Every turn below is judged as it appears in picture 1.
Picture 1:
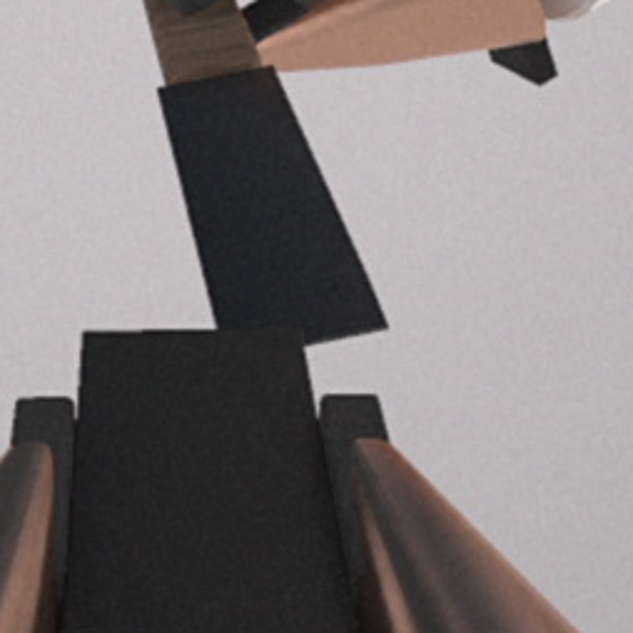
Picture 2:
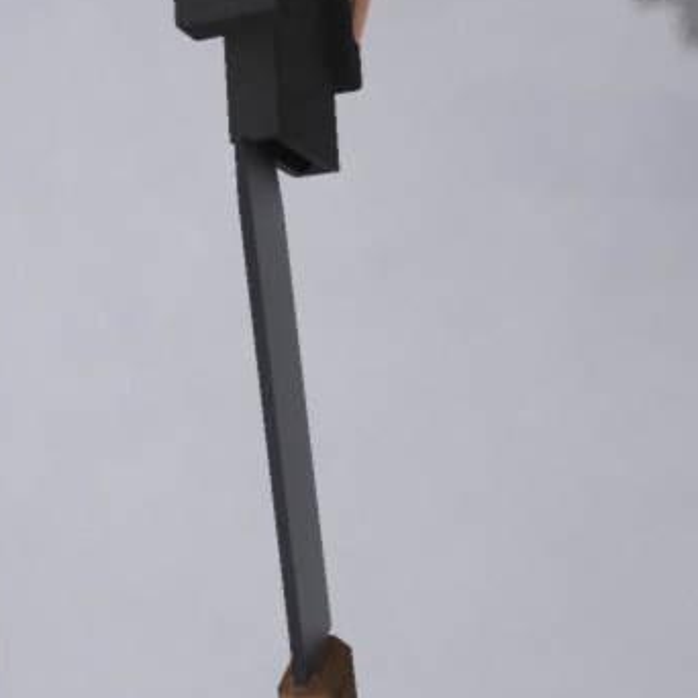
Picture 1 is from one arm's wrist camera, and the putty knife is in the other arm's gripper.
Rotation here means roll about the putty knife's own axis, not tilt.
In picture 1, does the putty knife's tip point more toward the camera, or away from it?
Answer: toward

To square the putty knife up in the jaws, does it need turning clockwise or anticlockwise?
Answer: anticlockwise

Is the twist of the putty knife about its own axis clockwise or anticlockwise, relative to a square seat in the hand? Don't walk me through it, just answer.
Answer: clockwise
